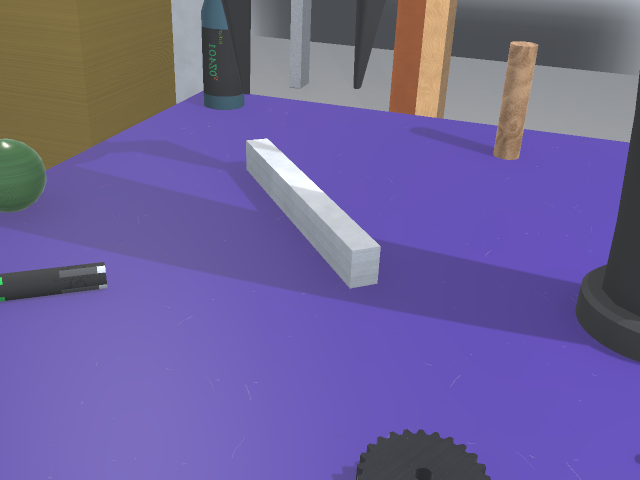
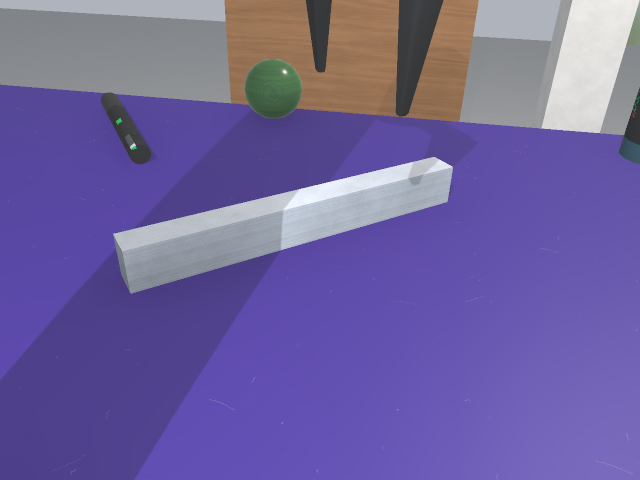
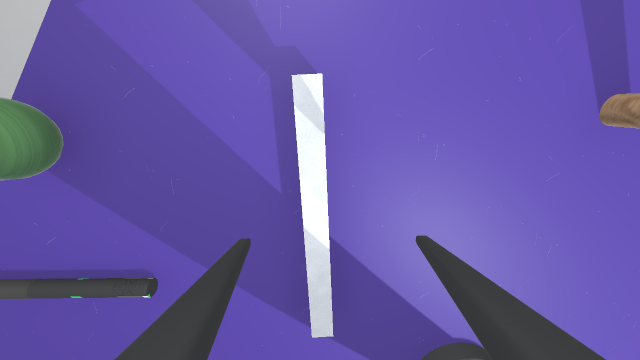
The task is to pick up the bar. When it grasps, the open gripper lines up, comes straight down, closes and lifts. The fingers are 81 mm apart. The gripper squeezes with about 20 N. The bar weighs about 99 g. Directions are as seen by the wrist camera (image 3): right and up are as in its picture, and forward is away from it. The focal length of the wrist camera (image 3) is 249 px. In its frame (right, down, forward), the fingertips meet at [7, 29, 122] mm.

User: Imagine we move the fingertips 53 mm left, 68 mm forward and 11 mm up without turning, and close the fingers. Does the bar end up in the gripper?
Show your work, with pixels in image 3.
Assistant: Open fingertips: [205, 205] and [313, 204]
Their height above the table: 20 mm
Way in: a finger hits the bar at [314, 210].
Answer: No

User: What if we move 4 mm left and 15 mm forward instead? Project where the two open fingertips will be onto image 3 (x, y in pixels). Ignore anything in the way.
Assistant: [250, 234] and [397, 232]

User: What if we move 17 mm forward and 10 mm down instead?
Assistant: [259, 252] and [404, 249]

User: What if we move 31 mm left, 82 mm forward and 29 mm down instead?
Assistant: [240, 251] and [340, 250]
